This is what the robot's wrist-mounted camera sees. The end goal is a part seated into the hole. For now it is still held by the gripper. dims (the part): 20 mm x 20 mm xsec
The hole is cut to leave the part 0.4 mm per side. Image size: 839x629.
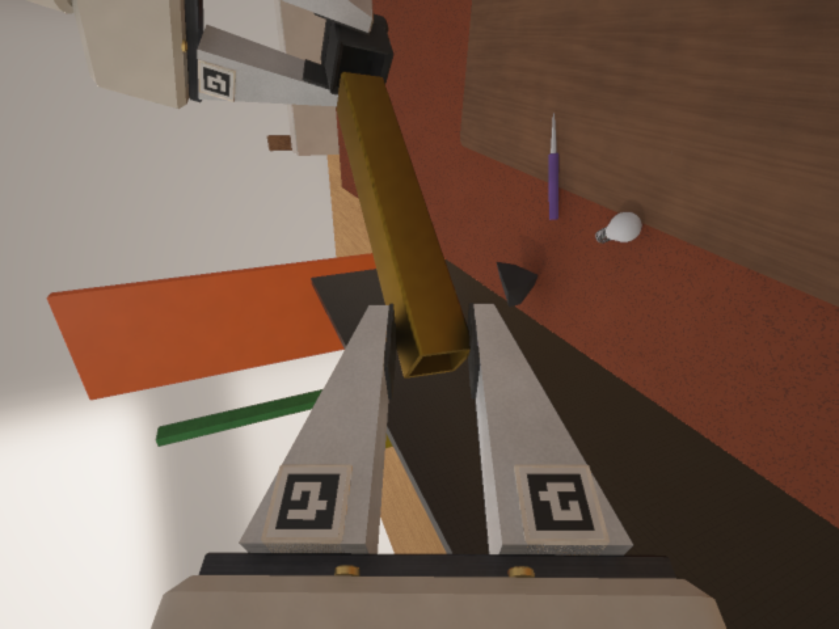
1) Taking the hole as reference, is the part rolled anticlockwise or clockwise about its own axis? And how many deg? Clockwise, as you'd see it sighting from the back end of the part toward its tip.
Anticlockwise, 2°
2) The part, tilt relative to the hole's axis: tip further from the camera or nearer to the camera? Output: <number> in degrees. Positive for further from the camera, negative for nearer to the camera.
-1
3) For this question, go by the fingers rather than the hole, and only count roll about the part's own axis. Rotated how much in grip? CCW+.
-19°
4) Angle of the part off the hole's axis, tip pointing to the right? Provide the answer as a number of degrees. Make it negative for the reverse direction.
-2
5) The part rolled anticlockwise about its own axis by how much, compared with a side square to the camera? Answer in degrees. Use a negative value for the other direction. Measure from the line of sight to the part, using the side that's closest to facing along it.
-25
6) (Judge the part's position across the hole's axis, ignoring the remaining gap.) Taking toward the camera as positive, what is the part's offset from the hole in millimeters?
1.4 mm
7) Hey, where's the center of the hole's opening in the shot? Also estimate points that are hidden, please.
[361, 73]
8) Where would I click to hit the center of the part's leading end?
[359, 94]
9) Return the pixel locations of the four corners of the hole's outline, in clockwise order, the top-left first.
[344, 47], [386, 56], [376, 95], [336, 88]
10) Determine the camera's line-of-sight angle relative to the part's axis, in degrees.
36°
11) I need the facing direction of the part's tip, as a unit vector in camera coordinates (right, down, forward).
[-0.25, -0.87, 0.43]
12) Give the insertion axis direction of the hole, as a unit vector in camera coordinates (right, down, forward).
[-0.22, -0.87, 0.45]
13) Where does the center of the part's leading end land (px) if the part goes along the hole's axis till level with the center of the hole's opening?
[353, 72]
